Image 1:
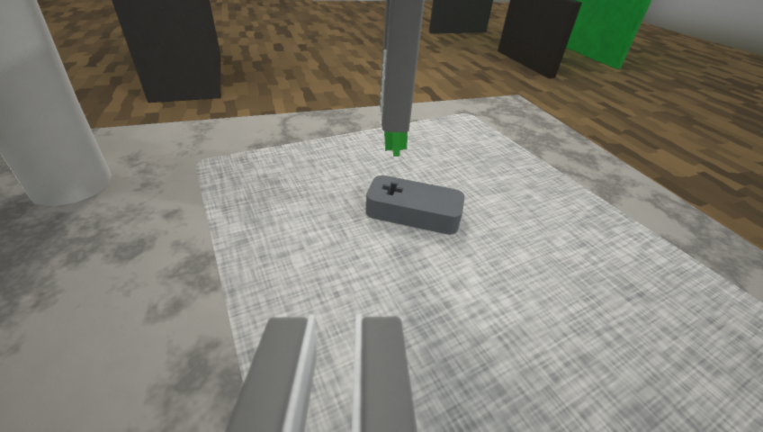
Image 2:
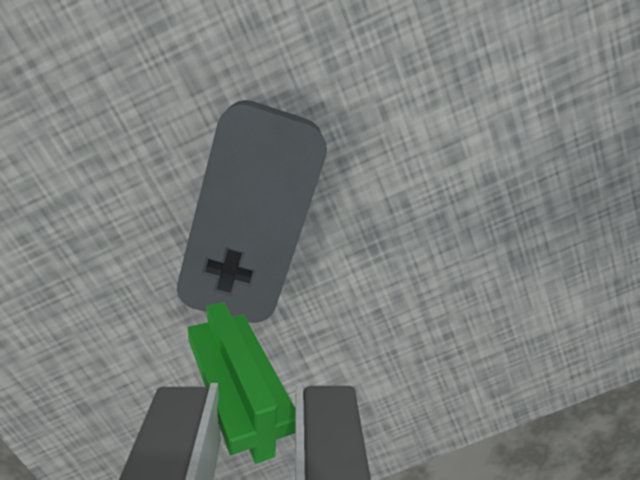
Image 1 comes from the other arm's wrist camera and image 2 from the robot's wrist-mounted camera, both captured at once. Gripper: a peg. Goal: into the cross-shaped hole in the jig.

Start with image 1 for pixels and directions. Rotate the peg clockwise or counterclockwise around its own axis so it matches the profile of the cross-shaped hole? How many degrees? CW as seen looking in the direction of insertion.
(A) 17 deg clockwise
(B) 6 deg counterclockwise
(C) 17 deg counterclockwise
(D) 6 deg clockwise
A

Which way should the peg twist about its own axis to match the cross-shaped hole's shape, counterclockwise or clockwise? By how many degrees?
Clockwise, 17 deg

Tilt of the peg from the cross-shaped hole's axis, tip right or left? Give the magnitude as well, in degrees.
Right, 4 deg

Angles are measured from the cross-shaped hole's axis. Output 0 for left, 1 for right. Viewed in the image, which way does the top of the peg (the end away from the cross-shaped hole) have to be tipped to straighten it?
1

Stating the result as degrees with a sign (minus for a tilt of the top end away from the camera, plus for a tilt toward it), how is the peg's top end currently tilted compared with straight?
+22°

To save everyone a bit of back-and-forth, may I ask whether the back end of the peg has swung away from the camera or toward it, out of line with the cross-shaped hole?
Toward

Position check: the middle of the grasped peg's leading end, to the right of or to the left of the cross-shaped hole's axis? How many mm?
Right, 0.1 mm
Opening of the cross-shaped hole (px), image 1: (392, 188)
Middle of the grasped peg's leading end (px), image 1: (396, 148)
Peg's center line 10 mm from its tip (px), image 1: (395, 139)
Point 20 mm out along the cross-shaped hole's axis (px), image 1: (394, 167)
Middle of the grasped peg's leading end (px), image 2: (216, 326)
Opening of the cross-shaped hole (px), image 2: (229, 272)
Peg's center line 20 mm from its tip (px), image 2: (237, 372)
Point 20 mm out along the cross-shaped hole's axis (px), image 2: (222, 298)
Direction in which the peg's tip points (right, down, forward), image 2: [-0.43, -0.44, 0.79]
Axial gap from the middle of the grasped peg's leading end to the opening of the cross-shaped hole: 36.7 mm
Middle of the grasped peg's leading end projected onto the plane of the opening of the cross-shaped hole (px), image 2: (229, 272)
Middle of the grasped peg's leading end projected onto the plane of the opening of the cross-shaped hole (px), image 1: (392, 188)

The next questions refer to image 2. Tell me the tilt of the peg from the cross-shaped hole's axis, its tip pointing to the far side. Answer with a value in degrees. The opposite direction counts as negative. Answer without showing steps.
-1
